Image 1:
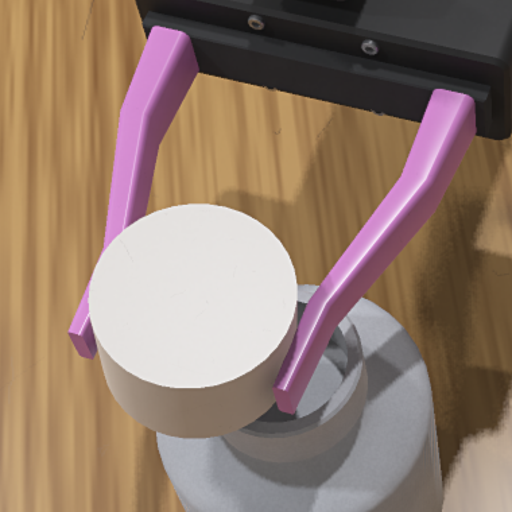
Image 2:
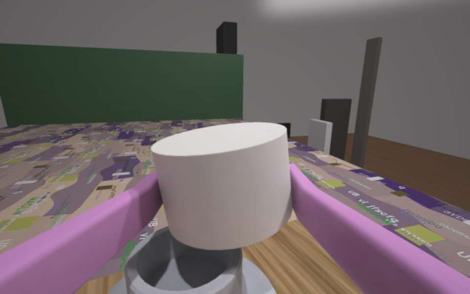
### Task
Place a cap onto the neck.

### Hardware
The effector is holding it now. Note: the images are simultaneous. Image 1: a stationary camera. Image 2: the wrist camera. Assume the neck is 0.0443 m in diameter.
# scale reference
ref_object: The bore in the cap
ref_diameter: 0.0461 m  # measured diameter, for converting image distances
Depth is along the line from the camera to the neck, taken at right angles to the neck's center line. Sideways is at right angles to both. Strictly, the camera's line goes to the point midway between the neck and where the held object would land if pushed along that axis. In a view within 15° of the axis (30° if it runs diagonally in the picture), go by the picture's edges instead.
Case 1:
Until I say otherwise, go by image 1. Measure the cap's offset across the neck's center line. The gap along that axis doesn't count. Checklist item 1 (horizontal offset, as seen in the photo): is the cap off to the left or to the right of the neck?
Left
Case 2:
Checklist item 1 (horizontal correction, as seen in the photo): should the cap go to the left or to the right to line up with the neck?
Right
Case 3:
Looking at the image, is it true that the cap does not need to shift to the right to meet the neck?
No
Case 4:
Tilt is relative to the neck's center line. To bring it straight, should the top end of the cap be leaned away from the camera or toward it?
Lean it 4.5 degrees away from the camera.
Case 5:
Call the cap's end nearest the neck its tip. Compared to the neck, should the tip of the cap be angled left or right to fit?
Right.
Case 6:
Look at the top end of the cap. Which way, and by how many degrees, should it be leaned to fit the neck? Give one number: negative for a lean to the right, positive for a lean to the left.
+6.1°
